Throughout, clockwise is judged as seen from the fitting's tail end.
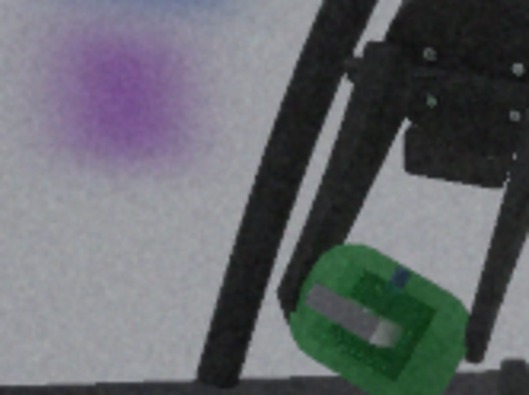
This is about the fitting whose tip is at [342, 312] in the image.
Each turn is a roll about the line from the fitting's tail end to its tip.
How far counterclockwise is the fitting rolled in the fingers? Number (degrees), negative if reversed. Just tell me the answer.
19
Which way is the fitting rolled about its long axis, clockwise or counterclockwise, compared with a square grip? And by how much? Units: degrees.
19° counterclockwise
